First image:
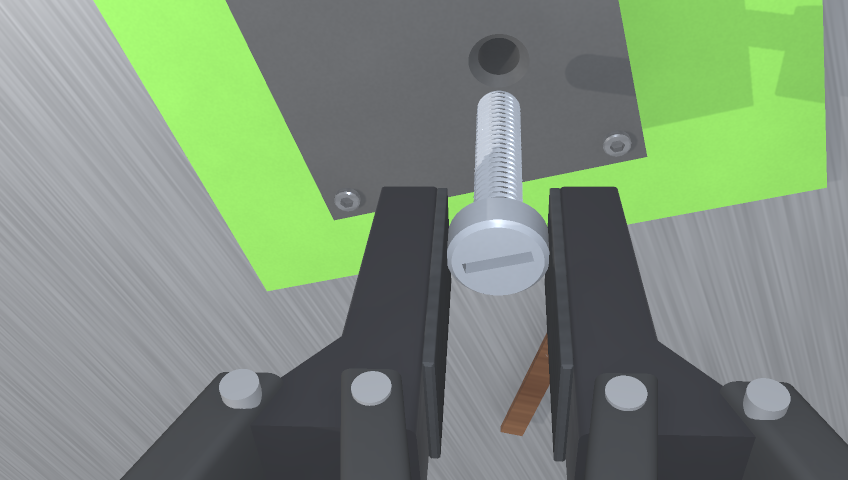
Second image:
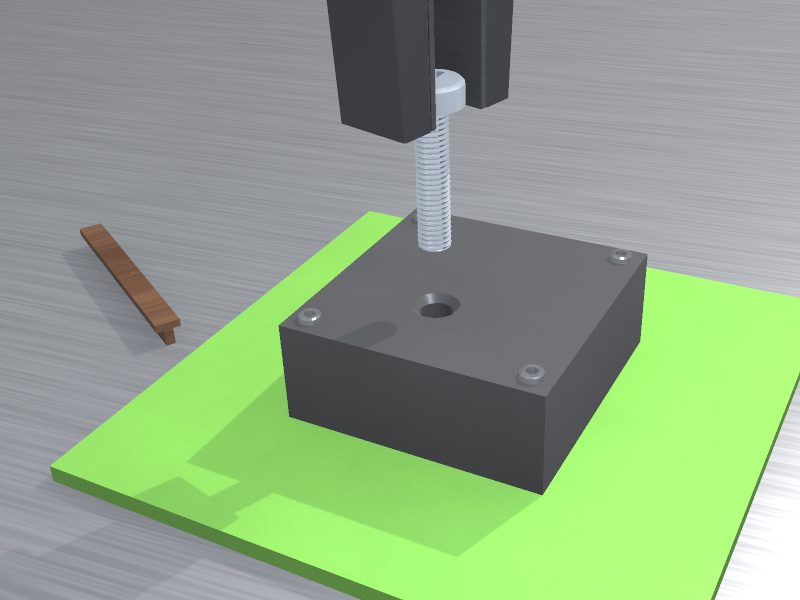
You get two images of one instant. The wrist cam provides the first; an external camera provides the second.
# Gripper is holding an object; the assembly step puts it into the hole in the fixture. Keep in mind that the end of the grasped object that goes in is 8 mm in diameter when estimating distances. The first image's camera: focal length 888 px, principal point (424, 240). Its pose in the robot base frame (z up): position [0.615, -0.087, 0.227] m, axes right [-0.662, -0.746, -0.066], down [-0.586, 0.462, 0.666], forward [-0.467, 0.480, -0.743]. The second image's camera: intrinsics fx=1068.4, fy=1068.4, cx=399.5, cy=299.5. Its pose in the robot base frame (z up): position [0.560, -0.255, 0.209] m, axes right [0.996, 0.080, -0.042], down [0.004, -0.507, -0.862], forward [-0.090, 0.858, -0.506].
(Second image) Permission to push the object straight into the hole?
Yes. It's lined up and straight, so guide it straight in.
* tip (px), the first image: (498, 108)
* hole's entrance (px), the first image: (498, 61)
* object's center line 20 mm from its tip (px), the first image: (498, 175)
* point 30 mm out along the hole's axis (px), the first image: (498, 152)
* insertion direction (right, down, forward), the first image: [0.07, -0.67, 0.74]
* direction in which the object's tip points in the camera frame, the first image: [0.06, -0.66, 0.74]
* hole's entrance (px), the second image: (436, 305)
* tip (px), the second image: (434, 245)
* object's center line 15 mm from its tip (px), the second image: (433, 187)
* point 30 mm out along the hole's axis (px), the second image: (432, 193)
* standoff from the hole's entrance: 16.5 mm
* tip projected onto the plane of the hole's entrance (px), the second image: (436, 305)
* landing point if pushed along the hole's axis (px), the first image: (498, 60)
